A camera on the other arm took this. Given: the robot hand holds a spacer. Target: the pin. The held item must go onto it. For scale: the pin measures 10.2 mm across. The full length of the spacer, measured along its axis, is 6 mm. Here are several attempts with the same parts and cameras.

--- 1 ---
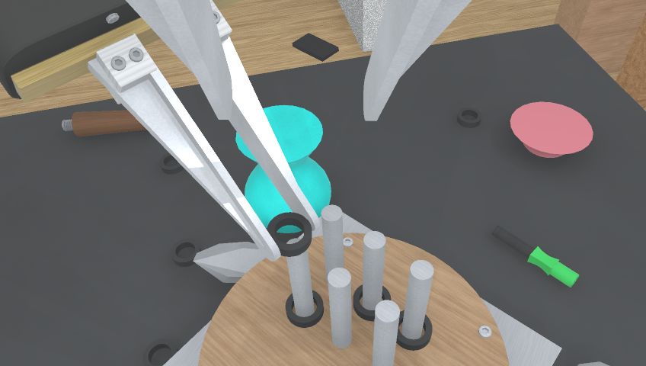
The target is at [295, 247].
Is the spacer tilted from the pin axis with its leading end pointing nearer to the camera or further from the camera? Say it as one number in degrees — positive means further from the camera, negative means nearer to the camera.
5.0

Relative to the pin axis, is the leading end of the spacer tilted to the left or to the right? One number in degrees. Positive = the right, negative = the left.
-4.1

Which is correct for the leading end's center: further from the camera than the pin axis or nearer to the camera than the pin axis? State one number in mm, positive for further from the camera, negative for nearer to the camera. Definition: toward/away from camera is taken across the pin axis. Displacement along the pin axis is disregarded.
3.2
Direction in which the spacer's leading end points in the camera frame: [-0.04, 0.62, 0.79]

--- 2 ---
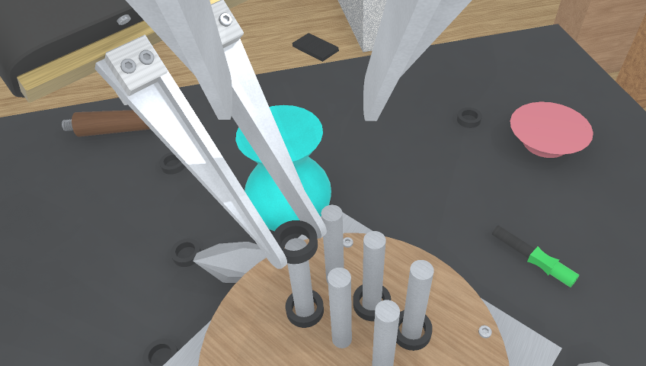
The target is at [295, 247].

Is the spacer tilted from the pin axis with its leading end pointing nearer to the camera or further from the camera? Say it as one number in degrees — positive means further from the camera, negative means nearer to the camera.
0.0

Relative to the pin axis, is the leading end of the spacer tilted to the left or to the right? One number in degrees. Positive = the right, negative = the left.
0.0

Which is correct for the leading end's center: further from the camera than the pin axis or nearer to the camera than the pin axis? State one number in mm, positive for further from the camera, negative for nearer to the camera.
0.0
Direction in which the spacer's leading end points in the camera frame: [0.05, 0.67, 0.74]

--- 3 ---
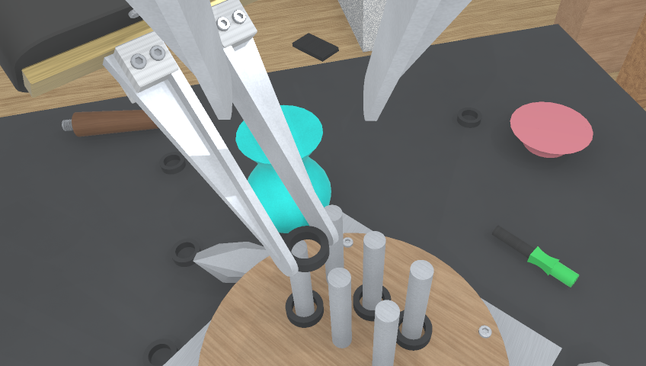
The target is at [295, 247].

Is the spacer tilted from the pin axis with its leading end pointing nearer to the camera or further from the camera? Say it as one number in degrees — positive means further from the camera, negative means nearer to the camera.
1.5

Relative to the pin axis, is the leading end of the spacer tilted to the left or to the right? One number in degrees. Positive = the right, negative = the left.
2.1

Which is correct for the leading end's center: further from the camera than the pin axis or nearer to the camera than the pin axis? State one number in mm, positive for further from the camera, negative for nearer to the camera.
-8.1
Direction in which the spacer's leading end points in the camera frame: [0.08, 0.65, 0.76]

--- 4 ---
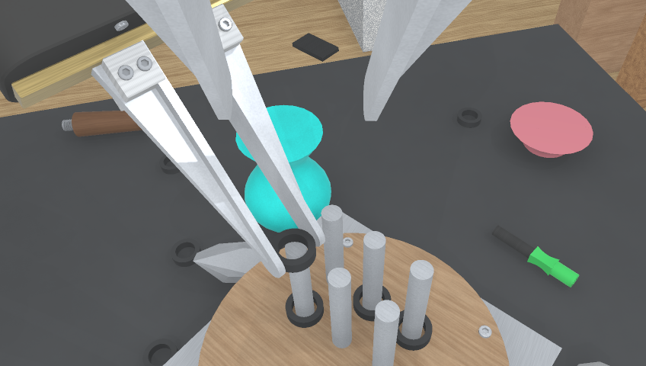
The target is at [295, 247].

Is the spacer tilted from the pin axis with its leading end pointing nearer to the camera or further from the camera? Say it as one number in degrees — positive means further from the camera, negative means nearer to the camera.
-0.5

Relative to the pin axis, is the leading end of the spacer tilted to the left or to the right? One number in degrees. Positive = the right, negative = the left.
-0.8

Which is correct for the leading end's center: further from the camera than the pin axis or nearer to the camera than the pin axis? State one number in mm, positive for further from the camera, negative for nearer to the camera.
-3.8
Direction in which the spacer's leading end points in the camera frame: [0.03, 0.68, 0.73]

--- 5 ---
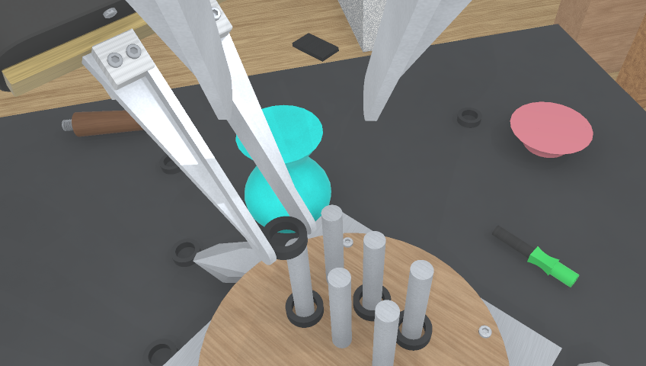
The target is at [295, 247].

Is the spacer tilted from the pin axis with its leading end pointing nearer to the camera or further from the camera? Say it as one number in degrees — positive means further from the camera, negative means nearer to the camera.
-0.3

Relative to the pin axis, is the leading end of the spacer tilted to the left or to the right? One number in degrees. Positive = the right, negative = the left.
0.1

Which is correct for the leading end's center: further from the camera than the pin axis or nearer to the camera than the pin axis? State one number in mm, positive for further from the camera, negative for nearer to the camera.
1.2
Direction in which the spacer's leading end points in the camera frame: [0.05, 0.68, 0.73]

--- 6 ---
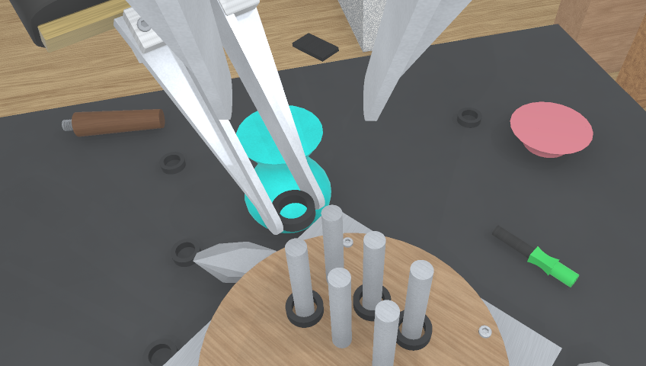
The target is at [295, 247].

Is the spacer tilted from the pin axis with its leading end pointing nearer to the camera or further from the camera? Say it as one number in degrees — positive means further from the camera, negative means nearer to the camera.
1.0

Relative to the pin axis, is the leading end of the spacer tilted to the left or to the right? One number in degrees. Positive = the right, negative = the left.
1.9

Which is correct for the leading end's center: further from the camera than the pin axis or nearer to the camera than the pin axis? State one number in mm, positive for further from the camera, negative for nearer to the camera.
14.6
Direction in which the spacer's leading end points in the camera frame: [0.08, 0.66, 0.75]

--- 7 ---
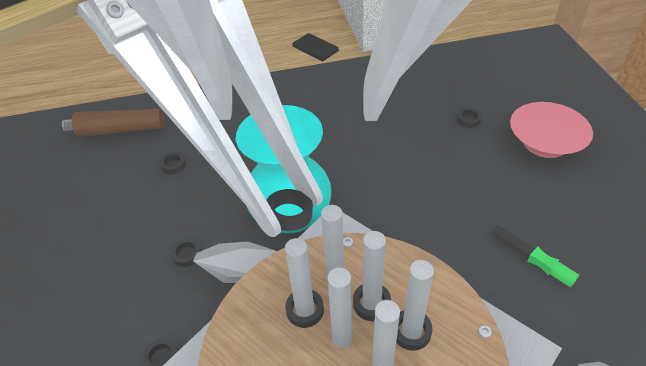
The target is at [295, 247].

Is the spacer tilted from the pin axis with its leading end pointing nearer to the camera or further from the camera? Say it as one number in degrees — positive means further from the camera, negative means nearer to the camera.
-6.5

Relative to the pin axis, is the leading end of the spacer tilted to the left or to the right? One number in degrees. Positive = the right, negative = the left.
-7.8

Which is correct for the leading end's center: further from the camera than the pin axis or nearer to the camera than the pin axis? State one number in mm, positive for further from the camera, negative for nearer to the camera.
3.0
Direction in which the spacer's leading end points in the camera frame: [-0.07, 0.76, 0.64]

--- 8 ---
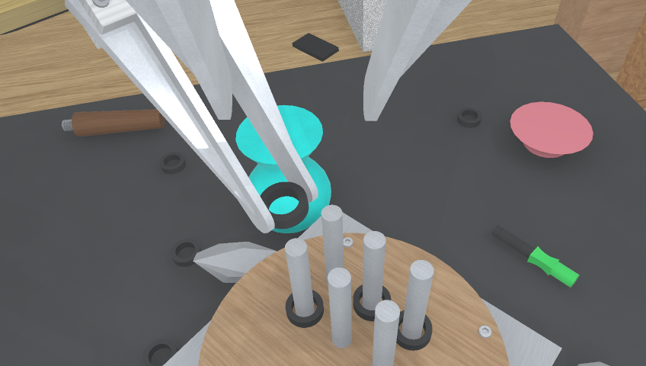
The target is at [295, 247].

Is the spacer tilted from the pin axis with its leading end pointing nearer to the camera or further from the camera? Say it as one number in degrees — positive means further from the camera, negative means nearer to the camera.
2.3

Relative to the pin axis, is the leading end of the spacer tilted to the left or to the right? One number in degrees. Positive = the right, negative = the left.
4.0

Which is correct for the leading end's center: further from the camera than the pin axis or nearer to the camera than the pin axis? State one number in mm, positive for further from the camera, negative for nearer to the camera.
-0.2
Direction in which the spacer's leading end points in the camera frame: [0.11, 0.63, 0.77]
